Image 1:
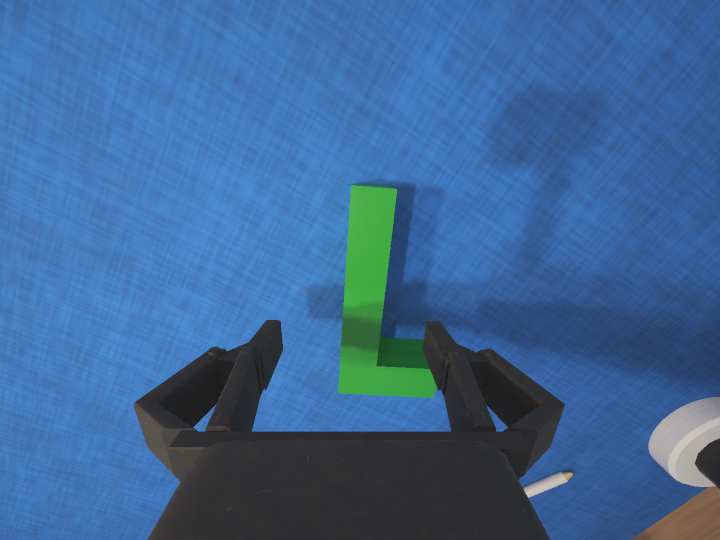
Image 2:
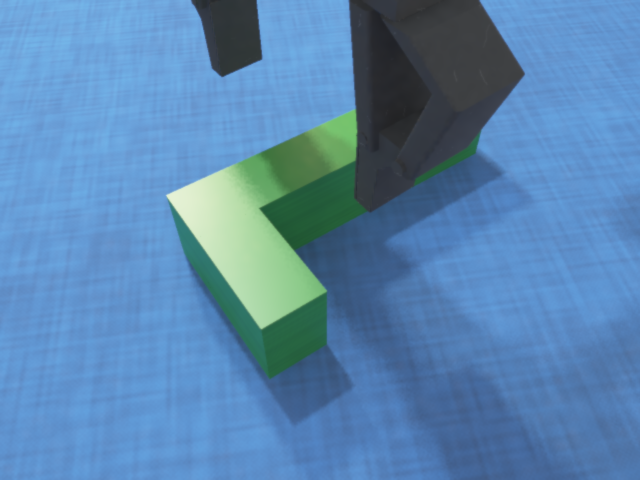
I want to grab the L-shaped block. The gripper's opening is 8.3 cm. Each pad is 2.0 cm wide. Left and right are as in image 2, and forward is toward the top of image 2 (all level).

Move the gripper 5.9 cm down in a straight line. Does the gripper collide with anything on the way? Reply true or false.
true
